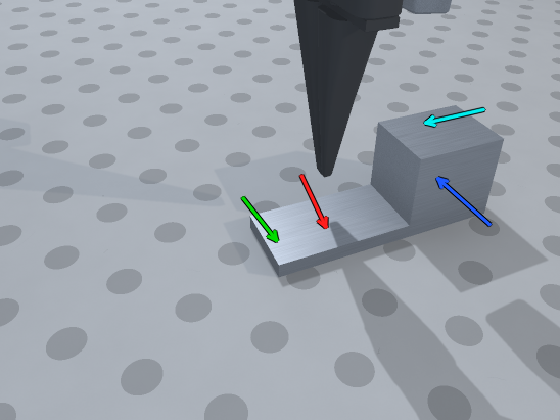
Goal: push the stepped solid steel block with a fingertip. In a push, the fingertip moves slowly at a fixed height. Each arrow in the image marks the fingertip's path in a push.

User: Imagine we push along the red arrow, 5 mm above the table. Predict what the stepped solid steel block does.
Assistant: It slides, and turns counterclockwise by about 20° (seen from above).
